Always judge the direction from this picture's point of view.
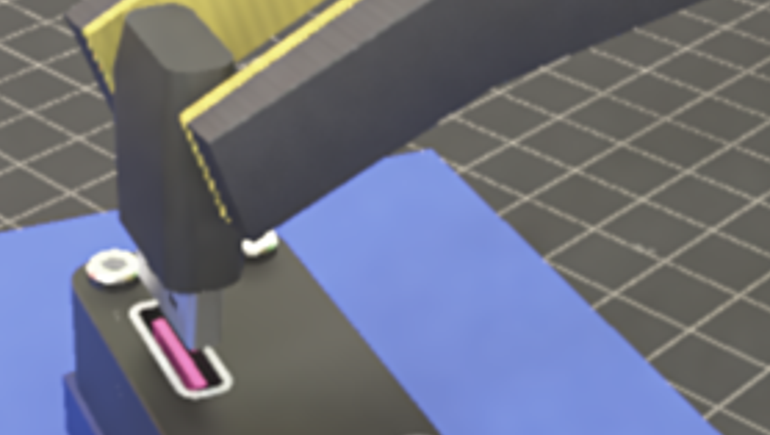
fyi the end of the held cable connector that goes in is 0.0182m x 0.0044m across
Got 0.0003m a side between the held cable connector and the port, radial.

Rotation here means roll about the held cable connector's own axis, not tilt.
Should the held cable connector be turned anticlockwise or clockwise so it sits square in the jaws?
anticlockwise
